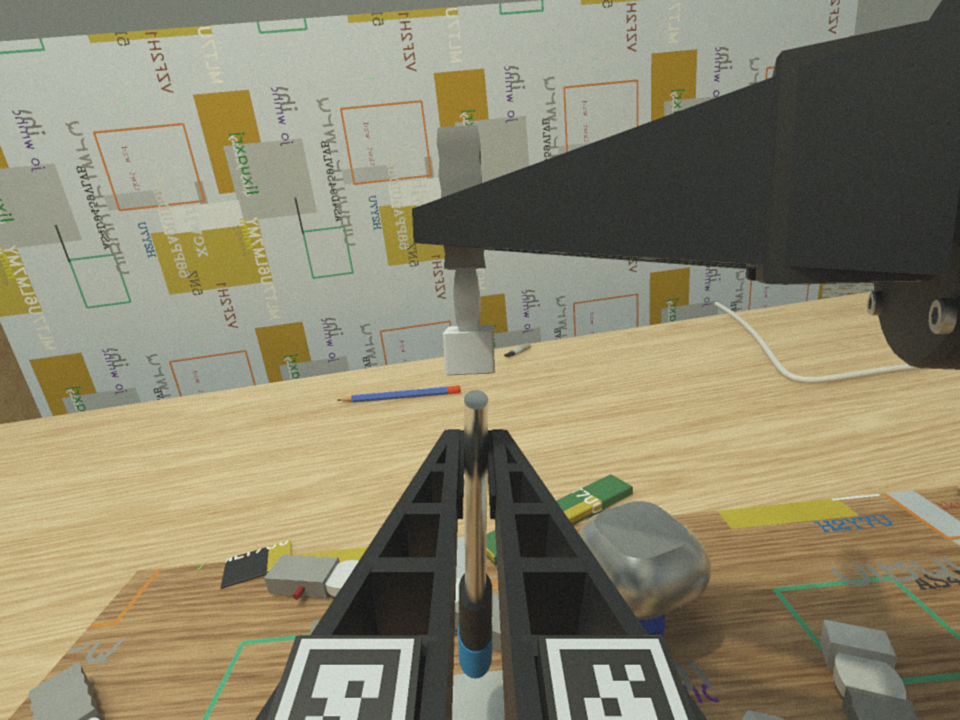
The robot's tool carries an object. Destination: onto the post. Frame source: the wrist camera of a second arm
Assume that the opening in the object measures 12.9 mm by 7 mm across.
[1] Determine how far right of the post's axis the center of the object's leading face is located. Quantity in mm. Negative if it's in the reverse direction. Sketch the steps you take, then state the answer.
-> Leading end at (471, 368), post at (476, 399)
Gap along the axis ≈ 7.1 mm
Pushed straight on, it lands at (471, 394)
Its miss has a component of 4.7 px left
Scale that way ≈ 3.99 px/mm
Offset = 4.7 / 3.99 = 1.2 mm
Answer: -1.2

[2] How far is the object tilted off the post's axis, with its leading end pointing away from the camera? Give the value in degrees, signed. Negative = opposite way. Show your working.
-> If it were straight, the object would be seen about 70° from end-on
It's seen about 80° from end-on
Its tail end leans 80 - 70 = 10° away from the camera, so its leading end points towards the camera
Answer: -10

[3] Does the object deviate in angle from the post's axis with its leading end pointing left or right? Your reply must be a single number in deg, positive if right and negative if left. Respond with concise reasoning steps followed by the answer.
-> Leading end at (471, 368)
50 mm back along its center line: (460, 156)
If it were straight, that would be at (471, 149)
The difference has a component of 11.5 px left
At about 4.48 px/mm, that's 11.5 / 4.48 = 2.6 mm
Its tail end leans asin(2.6 / 50) = 3° that way, so its leading end points right
Answer: 3

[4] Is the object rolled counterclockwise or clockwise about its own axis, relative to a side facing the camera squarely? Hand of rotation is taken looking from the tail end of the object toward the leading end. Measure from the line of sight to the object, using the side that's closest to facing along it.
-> Clockwise

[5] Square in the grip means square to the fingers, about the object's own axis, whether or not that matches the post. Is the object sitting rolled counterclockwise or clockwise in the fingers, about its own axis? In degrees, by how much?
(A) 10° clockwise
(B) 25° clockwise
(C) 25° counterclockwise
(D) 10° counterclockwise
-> C

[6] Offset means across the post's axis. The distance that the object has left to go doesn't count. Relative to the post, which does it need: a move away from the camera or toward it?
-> toward

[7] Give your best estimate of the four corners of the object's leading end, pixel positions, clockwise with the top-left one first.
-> (450, 363), (494, 361), (495, 373), (445, 375)

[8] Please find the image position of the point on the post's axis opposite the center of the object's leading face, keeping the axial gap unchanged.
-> (476, 372)
